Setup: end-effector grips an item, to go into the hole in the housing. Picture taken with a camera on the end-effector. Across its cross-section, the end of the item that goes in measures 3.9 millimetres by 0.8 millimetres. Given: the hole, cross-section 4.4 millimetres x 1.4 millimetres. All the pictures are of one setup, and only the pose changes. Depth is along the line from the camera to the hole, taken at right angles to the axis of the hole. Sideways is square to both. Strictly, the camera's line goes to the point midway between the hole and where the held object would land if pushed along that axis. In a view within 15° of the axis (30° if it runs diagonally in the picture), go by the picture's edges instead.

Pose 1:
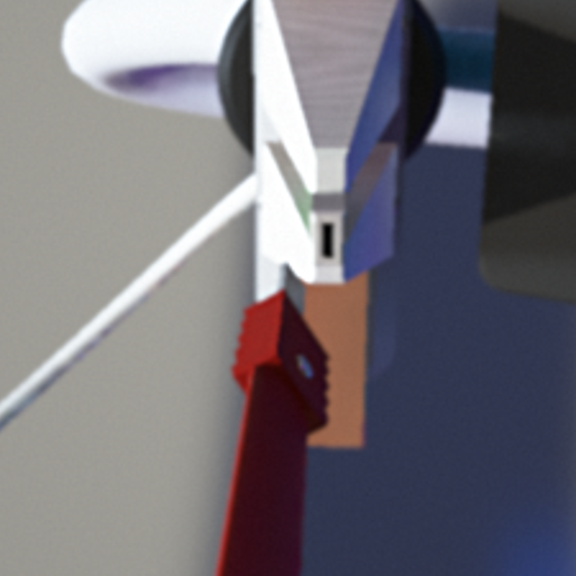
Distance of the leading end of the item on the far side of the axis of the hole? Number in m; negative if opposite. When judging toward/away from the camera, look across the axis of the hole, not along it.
-0.001
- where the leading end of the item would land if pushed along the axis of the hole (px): [297, 233]
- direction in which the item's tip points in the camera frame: [0.02, -0.34, 0.94]

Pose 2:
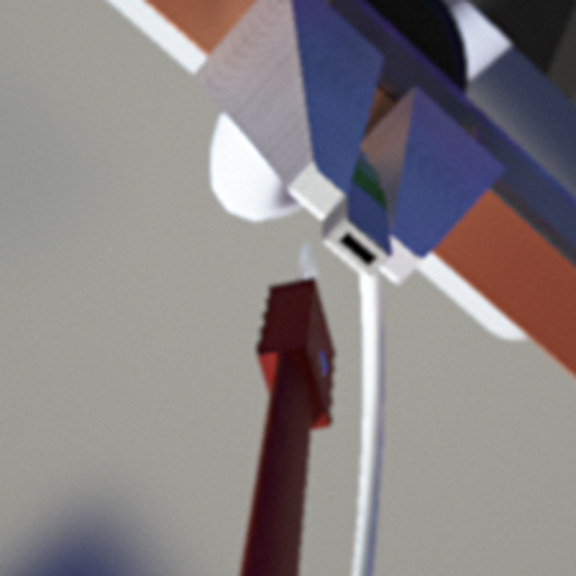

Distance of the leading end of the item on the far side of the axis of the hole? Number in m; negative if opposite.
-0.001
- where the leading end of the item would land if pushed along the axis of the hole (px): [311, 242]
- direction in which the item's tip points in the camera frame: [0.05, -0.37, 0.93]

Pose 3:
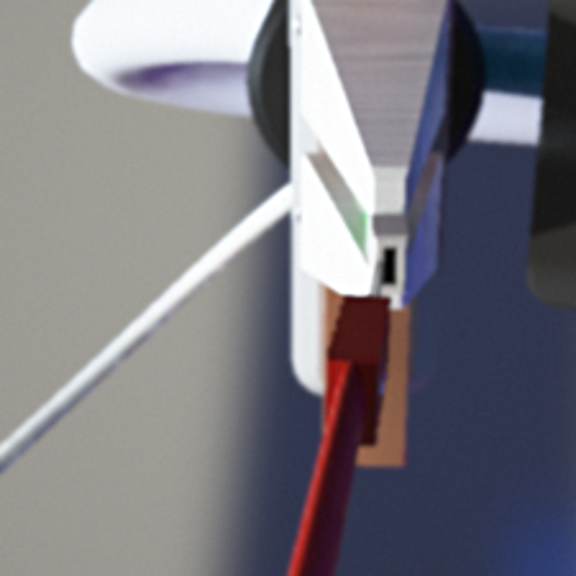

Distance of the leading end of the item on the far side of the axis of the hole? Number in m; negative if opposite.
-0.001
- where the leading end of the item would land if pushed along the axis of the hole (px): [376, 256]
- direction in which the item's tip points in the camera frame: [0.15, -0.34, 0.93]

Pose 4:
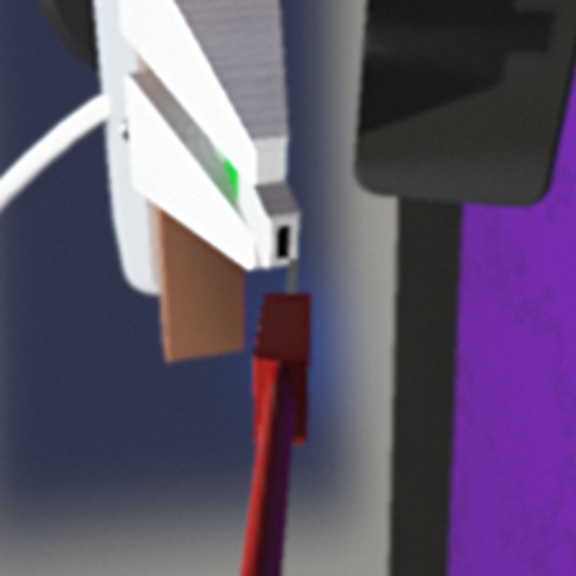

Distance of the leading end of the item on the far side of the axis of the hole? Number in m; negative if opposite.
-0.001
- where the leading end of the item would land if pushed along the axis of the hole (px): [277, 237]
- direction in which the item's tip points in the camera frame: [0.02, -0.34, 0.94]

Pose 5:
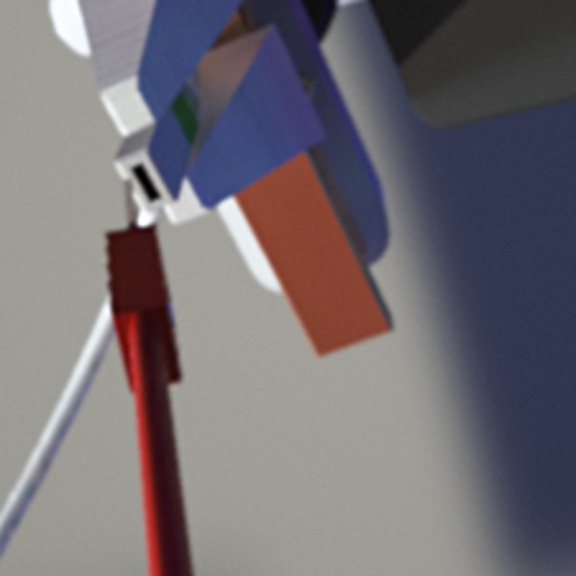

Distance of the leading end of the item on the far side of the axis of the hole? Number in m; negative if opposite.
-0.001
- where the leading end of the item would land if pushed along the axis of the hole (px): [139, 171]
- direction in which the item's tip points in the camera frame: [-0.21, -0.49, 0.85]

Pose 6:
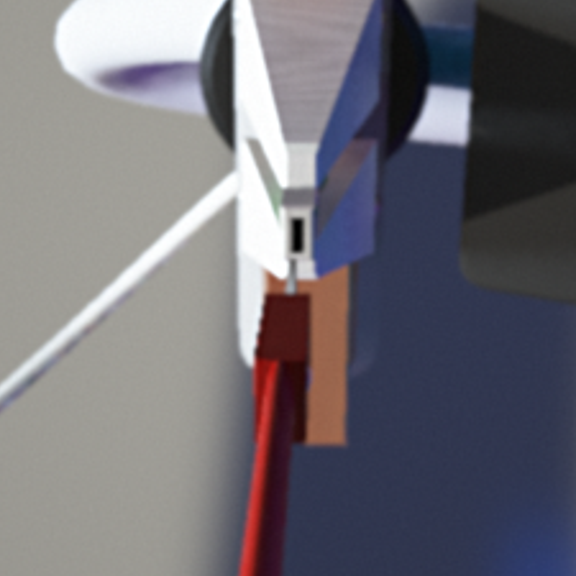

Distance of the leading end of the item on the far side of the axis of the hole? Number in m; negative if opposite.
0.000
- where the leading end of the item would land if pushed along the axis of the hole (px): [297, 235]
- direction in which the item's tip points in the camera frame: [0.02, -0.34, 0.94]

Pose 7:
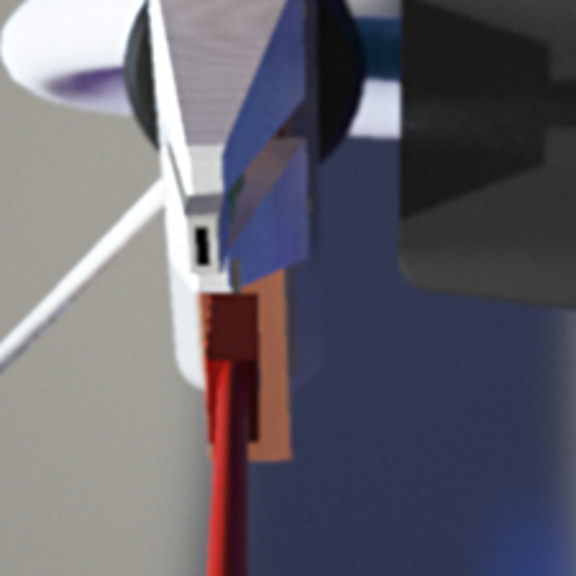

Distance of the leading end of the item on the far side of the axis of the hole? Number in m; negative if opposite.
0.001
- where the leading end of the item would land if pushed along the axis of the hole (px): [237, 264]
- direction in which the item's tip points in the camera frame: [-0.06, -0.34, 0.94]

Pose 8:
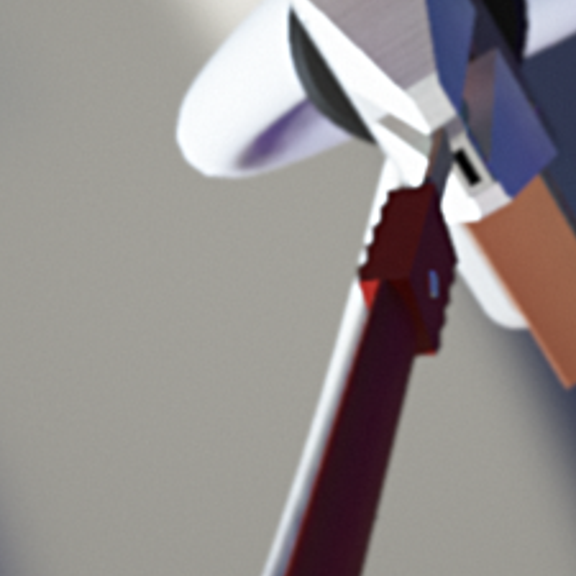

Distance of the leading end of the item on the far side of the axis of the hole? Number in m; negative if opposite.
-0.007
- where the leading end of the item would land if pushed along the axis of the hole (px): [435, 116]
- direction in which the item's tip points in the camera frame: [0.25, -0.57, 0.78]
